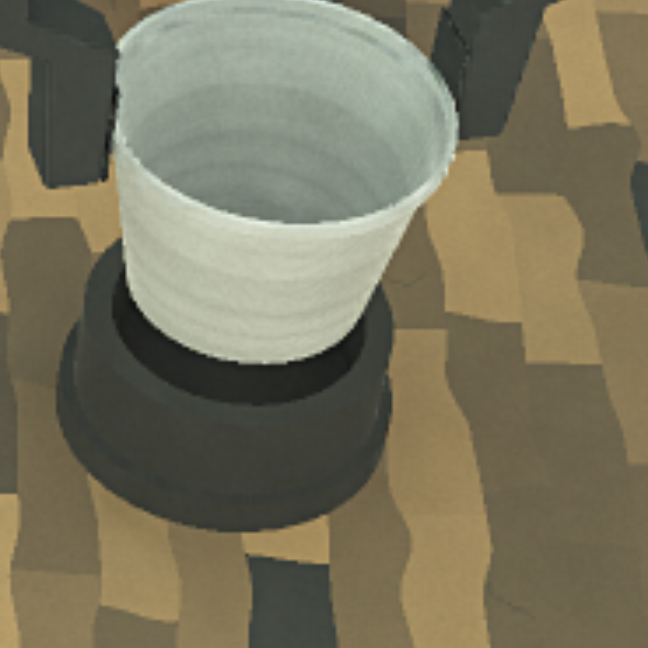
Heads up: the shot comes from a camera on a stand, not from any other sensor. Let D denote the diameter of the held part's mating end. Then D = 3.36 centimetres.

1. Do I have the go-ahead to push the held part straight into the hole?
Yes. It's lined up and straight, so push it straight in.
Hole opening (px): [238, 314]
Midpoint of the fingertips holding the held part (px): [266, 138]
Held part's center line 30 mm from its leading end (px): [276, 118]
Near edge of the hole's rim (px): [222, 402]
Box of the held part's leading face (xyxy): [127, 197, 364, 363]
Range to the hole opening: 57.8 cm
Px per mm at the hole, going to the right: 7.1
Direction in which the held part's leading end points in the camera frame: [-0.04, 0.69, 0.72]
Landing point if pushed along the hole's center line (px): [238, 314]
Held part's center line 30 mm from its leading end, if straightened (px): [276, 118]
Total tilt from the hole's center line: 0.0 degrees
